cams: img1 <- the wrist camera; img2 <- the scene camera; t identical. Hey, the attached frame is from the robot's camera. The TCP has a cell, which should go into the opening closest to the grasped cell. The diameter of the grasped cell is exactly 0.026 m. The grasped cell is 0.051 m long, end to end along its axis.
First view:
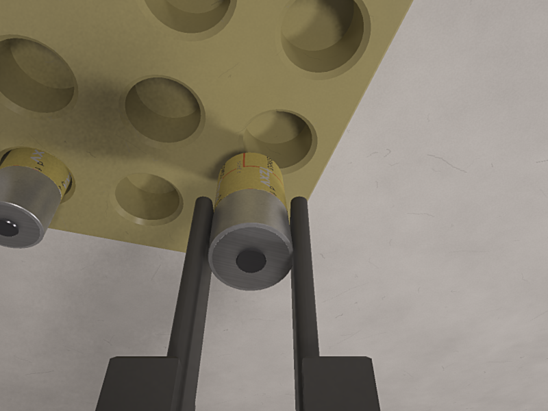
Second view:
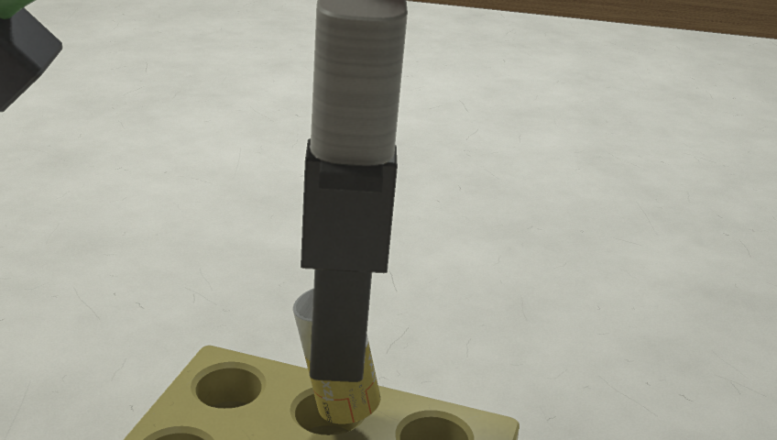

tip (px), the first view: (250, 181)
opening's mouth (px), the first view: (277, 144)
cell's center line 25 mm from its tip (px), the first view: (250, 215)
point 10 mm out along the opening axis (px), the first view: (279, 159)
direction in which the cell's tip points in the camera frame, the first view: [-0.05, -0.51, 0.86]
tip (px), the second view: (349, 403)
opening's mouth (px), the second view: (328, 409)
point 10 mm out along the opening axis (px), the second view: (329, 390)
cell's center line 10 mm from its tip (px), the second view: (345, 383)
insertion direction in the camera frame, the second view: [-0.04, 0.88, 0.47]
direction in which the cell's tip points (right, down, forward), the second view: [0.17, 0.87, 0.46]
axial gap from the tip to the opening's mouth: 13 mm
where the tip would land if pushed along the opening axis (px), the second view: (348, 427)
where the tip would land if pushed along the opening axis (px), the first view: (250, 162)
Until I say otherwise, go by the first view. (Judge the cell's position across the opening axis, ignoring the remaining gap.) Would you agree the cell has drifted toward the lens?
No
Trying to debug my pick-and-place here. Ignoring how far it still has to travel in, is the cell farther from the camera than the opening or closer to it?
Farther
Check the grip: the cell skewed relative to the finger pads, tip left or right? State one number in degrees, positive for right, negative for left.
-3
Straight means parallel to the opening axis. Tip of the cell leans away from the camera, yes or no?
Yes
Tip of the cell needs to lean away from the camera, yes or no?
No
